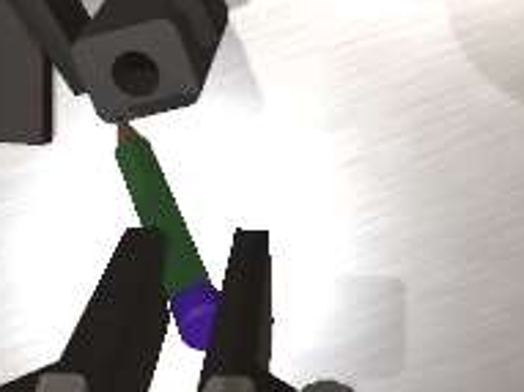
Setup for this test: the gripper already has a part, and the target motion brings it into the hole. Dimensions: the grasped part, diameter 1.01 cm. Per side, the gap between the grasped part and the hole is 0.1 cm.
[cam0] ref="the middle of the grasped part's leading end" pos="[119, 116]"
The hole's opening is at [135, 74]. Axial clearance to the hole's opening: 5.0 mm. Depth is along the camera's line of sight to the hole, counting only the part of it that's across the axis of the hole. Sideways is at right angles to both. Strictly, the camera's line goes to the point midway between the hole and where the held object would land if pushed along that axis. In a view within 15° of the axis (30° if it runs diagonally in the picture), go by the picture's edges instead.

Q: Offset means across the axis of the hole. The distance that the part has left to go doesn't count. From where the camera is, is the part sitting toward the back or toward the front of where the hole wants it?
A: back
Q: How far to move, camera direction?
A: 9.9 mm toward the camera.
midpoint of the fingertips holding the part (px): [201, 276]
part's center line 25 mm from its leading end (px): [136, 158]
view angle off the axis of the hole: 24°
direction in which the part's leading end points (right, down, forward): [-0.35, -0.53, 0.77]
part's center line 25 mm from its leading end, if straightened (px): [97, 158]
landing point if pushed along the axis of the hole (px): [123, 108]
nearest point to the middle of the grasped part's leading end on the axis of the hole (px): [131, 81]
